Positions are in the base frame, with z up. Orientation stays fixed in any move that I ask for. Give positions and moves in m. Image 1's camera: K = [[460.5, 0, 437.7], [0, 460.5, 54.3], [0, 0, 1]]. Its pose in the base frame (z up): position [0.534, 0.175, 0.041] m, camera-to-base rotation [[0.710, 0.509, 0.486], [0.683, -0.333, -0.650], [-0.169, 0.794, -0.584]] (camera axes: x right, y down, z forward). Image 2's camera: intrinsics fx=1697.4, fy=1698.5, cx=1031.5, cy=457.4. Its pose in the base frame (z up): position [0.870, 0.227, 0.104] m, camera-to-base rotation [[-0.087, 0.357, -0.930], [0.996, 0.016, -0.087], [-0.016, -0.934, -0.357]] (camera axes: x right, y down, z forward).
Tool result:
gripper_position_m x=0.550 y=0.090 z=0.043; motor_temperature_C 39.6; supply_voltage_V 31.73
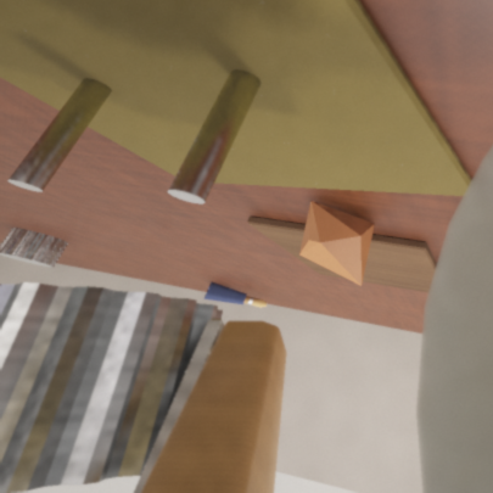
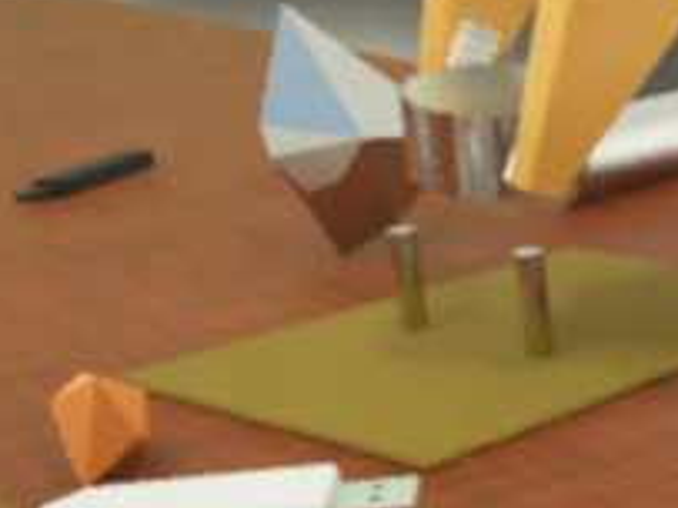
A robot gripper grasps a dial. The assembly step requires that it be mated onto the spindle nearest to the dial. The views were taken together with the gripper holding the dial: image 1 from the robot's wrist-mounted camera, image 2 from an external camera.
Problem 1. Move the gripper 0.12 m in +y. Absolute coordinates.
x=0.550 y=0.210 z=0.043
